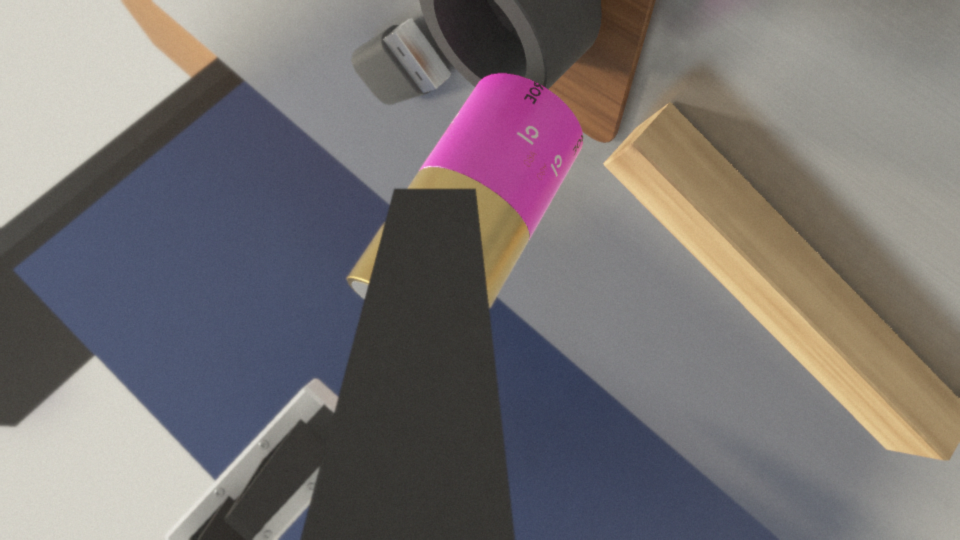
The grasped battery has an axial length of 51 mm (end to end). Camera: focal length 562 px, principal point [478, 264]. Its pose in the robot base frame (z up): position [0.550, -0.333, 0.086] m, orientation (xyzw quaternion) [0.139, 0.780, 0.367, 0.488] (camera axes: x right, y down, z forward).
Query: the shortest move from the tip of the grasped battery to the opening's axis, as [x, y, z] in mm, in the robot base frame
[7.7, -18.2, 0.0]
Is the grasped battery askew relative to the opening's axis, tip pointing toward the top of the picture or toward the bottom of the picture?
Up
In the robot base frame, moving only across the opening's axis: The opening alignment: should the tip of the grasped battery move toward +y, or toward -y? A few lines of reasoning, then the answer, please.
Move toward the bottom of the picture ≈ -19.6 mm, along [-0.25, 0.97, 0.00]
Move further from the camera ≈ 2.9 mm, along [0.97, 0.25, 0.00]
y: -19.6 × 0.97 + 2.9 × 0.25 = -18.3 mm
=> -y
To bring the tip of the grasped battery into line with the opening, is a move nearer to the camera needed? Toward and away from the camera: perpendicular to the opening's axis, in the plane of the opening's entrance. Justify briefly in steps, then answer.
Tip at [528, 119], opening at [478, 37]
Gap along the axis ≈ 5.5 mm
Pushed straight in, it lands at [544, 102]
Its miss has a component of 7.1 px nearer to the camera
Scale that way ≈ 2.45 px/mm
Offset = 7.1 / 2.45 = 2.9 mm
=> No
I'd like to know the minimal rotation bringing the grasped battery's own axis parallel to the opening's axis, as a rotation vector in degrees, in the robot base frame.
[9, 8, 0]
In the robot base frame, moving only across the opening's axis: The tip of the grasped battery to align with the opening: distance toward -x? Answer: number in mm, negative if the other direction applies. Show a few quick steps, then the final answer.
Move toward the bottom of the picture ≈ -19.6 mm, along [-0.25, 0.97, 0.00]
Move further from the camera ≈ 2.9 mm, along [0.97, 0.25, 0.00]
x: -19.6 × -0.25 + 2.9 × 0.97 = 7.7 mm
=> -7.7
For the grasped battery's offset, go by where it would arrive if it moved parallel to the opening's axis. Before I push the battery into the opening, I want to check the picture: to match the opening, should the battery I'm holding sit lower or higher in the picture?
higher
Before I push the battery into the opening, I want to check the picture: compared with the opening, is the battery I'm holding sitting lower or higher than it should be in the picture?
lower
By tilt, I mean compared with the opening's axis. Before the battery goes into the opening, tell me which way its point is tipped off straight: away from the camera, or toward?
Away
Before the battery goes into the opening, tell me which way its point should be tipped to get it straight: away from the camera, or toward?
Toward
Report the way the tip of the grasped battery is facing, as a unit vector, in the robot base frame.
[0.14, -0.16, -0.98]
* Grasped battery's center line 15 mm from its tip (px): [494, 173]
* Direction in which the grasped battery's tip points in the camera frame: [0.49, -0.82, 0.30]
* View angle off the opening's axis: 60°
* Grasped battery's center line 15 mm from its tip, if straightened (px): [482, 165]
